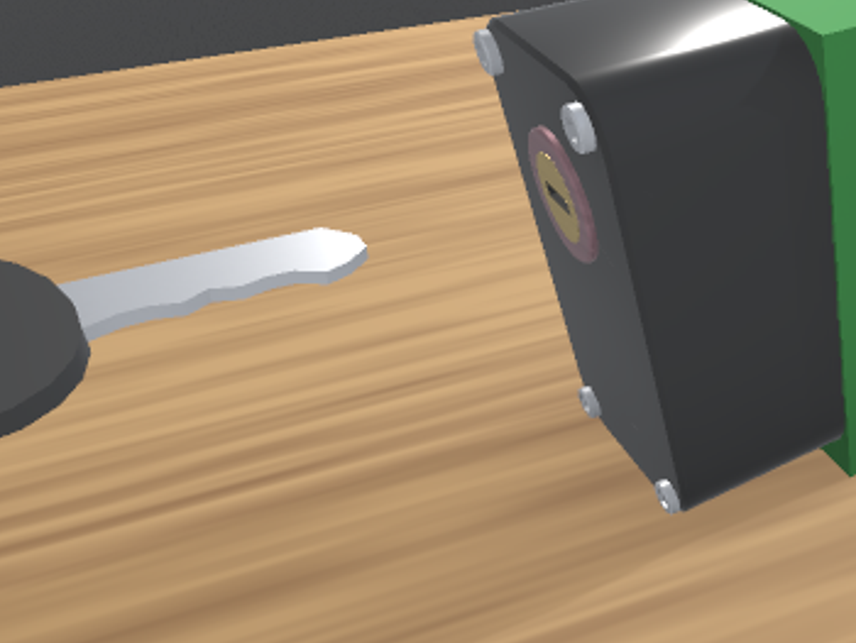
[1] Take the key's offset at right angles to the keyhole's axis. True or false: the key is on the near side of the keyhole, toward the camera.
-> True
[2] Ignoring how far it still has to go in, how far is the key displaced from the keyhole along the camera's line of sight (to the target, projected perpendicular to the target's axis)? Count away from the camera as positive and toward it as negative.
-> -19.2 mm
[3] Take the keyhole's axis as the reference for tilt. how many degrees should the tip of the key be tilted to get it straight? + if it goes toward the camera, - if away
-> +11°
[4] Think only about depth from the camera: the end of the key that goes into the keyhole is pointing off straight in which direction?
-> Away from the camera
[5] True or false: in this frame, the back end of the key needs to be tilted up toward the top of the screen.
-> False
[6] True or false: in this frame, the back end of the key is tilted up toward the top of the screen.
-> True
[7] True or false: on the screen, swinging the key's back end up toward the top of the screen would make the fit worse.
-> True
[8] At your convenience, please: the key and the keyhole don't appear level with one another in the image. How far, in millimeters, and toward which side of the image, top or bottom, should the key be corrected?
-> Toward the bottom, 1.2 mm
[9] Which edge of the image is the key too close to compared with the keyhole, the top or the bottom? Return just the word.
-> top
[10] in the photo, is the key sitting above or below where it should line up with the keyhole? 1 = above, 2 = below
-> 1
